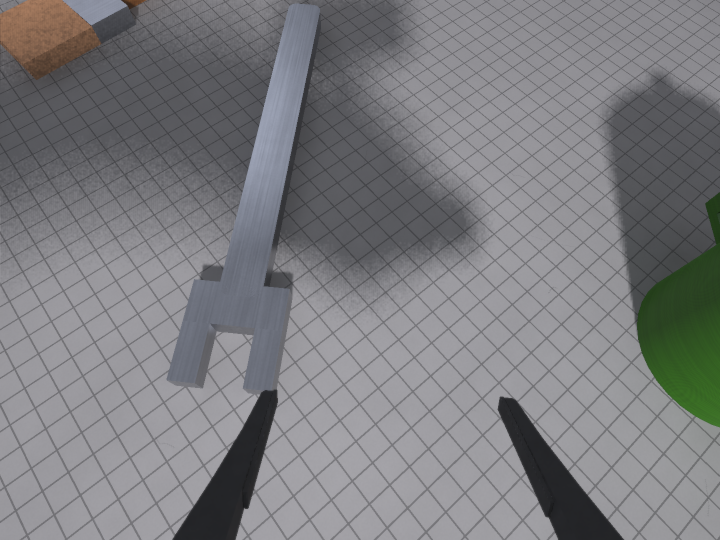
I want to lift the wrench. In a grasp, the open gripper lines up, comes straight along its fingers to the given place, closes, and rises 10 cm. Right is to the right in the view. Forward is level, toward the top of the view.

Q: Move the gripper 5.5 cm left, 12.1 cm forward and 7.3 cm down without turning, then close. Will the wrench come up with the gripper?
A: Yes
